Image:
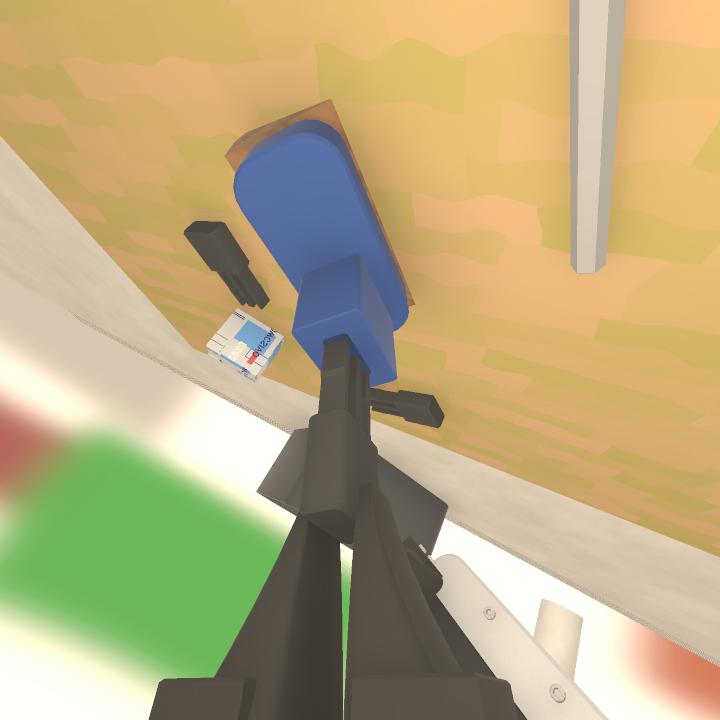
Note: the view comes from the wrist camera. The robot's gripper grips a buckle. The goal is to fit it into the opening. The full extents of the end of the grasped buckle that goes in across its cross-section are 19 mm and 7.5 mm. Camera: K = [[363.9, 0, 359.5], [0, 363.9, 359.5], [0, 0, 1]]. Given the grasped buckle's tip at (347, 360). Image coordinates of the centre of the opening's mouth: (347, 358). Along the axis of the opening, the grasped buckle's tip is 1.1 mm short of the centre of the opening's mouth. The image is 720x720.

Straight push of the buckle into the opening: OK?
Yes. It's lined up and straight, so guide it straight in.
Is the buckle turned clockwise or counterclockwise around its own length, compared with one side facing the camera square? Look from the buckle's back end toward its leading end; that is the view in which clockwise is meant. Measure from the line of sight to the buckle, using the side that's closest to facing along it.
counterclockwise
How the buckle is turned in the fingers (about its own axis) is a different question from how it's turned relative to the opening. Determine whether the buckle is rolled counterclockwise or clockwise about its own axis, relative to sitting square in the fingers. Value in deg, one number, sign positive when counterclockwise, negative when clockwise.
0
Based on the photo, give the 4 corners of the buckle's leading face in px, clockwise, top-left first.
(323, 346), (347, 338), (369, 374), (348, 380)
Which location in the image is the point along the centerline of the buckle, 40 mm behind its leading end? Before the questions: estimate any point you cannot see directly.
(343, 487)
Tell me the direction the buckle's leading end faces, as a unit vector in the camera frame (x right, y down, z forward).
[0.00, -0.73, 0.68]
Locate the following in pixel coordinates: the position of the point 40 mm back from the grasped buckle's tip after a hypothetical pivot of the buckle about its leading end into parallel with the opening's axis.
(343, 487)
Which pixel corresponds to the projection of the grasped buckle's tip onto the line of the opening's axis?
(347, 360)
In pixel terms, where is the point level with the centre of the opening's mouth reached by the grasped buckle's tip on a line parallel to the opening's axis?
(347, 358)
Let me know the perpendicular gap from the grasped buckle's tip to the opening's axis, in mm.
0 mm
